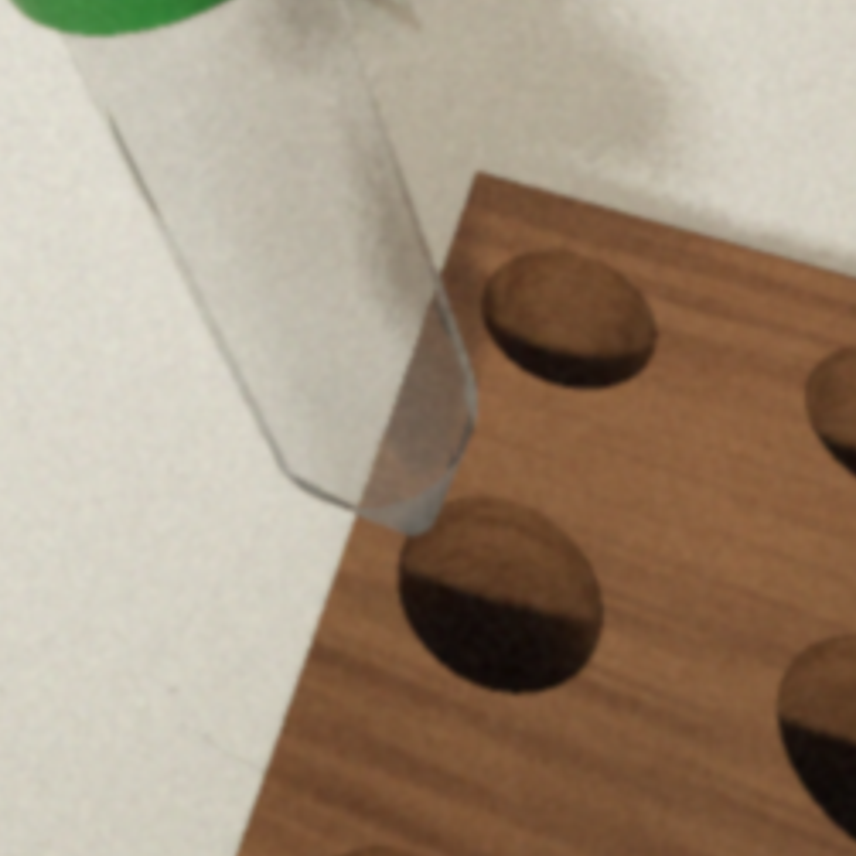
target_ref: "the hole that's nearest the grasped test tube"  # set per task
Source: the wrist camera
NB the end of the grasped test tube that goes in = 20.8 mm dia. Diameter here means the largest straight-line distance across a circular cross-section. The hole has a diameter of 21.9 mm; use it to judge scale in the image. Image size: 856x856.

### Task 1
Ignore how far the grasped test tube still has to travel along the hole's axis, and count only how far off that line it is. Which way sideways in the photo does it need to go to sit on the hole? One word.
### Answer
right
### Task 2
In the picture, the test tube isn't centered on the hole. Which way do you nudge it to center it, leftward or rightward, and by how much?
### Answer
Rightward, 9.7 mm
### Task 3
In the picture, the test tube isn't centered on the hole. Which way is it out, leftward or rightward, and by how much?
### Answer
Leftward, 9.7 mm
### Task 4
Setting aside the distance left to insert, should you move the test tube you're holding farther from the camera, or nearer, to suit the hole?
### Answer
Farther
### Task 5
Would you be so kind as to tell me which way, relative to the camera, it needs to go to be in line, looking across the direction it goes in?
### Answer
Away from the camera
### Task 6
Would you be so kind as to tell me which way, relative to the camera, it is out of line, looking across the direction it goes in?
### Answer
Toward the camera
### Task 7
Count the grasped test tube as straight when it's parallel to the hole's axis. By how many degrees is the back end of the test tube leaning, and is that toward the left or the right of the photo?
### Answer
16°, toward the left.
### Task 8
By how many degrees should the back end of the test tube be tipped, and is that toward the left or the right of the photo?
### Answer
16°, toward the right.
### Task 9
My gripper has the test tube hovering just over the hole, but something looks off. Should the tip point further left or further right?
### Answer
Further left.
